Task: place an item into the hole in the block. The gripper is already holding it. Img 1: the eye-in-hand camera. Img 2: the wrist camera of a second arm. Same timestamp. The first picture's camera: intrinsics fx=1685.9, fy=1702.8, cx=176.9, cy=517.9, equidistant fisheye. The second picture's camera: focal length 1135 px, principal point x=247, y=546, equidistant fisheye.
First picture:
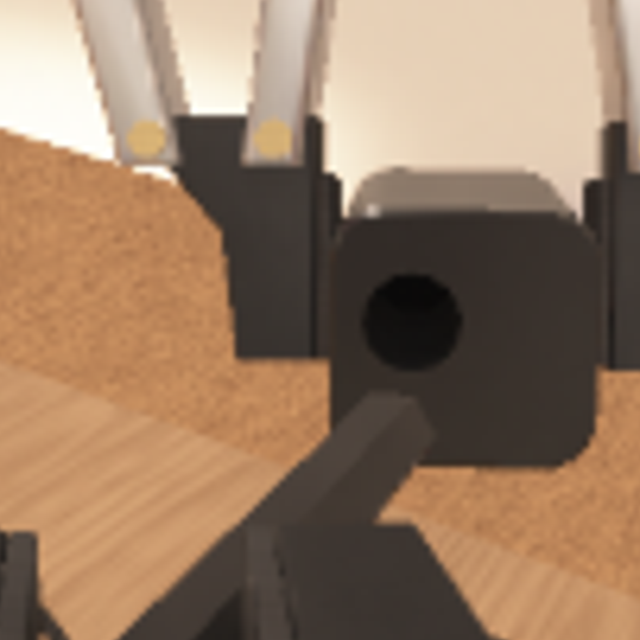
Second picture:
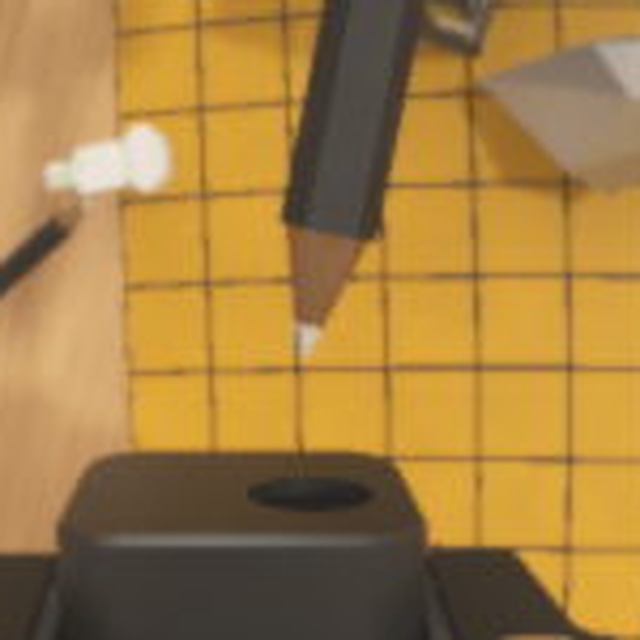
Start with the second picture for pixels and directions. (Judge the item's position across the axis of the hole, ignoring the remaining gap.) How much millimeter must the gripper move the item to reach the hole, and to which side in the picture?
0.9 mm to the right
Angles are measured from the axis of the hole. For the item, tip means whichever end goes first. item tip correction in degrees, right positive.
11
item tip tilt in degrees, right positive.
-11
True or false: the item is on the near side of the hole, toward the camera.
False
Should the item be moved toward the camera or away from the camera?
toward the camera
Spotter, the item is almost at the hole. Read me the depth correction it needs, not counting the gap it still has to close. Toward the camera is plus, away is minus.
+7.2 mm
